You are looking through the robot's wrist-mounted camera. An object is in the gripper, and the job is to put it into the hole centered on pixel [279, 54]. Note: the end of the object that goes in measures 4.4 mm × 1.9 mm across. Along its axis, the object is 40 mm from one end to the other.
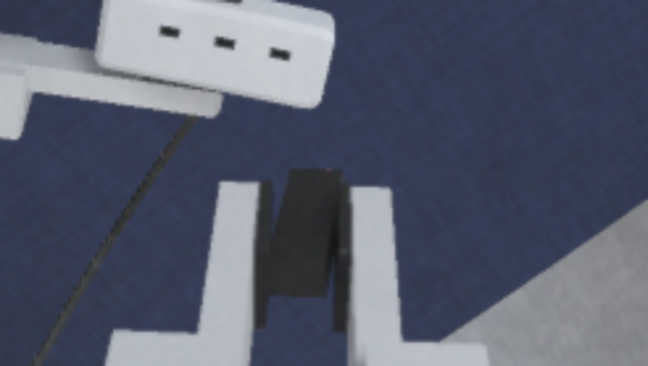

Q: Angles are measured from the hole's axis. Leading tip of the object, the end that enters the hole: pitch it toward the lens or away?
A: Away

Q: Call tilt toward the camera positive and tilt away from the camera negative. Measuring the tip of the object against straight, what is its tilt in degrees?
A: +3°

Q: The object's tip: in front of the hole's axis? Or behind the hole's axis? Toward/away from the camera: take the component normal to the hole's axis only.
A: behind

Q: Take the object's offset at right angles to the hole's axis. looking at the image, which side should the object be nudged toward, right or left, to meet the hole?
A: left

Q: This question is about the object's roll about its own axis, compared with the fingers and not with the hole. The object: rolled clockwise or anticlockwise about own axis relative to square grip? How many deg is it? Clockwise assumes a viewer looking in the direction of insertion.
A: Hard to tell from this view: probably between 3 degrees clockwise and 32 degrees anticlockwise. I'd look again from closer, or from another side.

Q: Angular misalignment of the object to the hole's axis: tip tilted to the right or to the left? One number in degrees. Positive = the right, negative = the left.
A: +5

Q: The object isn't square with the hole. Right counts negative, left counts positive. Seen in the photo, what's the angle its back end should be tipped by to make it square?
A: -5°

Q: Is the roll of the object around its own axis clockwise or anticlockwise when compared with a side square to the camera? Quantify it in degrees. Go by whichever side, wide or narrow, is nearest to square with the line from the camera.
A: Unclear from this view: probably between 12 degrees clockwise and 23 degrees anticlockwise. A closer look or another angle would help.

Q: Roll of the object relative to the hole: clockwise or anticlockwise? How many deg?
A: Unclear from this view: probably between 15 degrees clockwise and 21 degrees anticlockwise. I'd look again from closer, or from another side.
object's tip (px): x=320, y=172
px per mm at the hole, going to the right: 4.2
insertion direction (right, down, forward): [0.05, -0.44, 0.89]
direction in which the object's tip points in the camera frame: [0.13, -0.48, 0.87]
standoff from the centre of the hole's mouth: 53.9 mm
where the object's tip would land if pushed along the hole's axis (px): x=322, y=81
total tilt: 6 degrees
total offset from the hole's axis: 12.3 mm
